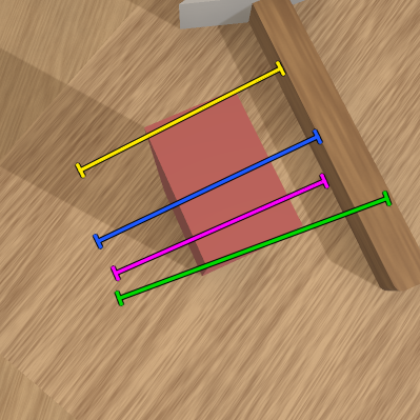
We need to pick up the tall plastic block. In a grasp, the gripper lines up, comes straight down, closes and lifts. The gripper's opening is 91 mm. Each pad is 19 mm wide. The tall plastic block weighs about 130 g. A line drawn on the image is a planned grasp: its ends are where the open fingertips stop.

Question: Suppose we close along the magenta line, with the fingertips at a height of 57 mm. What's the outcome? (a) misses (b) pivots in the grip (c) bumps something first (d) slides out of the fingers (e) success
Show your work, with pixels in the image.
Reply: Open fingertips: [115, 273] and [324, 180]
Way in: clear.
The fingers overlap it by 36 mm from their tips.
Width at the pads: 31 mm
Once gripped, the pads press on it head-on.
Weight: about 130 g
Center of mass: [214, 203], 11 mm horizontally from the middle of where it's gripped
The pads can hold that.
Answer: e
